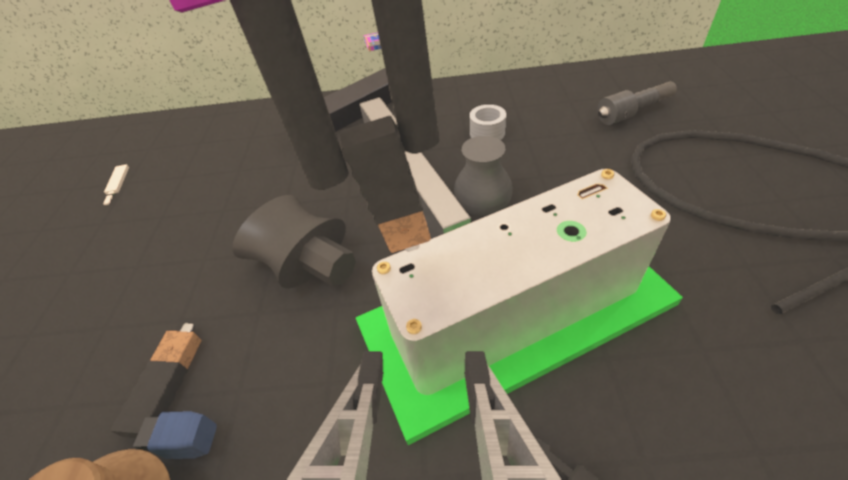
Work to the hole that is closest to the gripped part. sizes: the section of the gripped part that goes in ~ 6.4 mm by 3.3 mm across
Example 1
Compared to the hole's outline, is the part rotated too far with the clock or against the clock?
with

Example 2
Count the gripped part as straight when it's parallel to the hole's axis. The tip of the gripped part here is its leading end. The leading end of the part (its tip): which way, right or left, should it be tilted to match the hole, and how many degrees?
Left, 7°

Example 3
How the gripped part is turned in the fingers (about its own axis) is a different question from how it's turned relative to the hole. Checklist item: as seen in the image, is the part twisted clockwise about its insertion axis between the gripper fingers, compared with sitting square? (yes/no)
Yes

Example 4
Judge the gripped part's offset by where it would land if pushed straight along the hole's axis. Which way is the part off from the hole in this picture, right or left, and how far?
Right, 4 mm

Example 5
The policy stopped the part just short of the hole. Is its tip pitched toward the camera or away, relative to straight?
Its tip is pitched away from the camera.

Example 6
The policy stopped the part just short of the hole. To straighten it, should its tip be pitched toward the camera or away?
Its tip should be pitched toward the camera.

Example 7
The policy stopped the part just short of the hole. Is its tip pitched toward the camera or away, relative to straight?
Its tip is pitched away from the camera.
